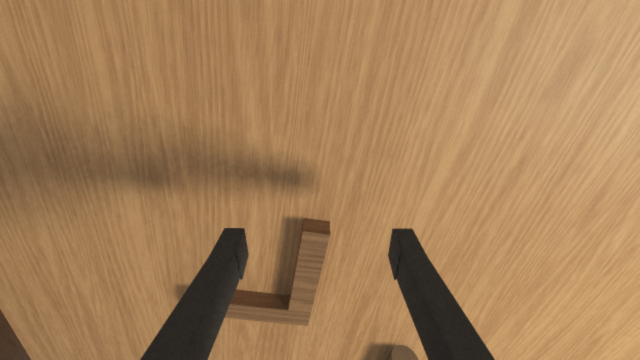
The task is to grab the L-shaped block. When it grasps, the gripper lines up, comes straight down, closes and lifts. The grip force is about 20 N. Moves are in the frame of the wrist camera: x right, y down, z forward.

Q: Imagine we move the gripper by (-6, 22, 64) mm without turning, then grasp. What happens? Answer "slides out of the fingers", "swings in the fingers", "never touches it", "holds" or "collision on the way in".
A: holds
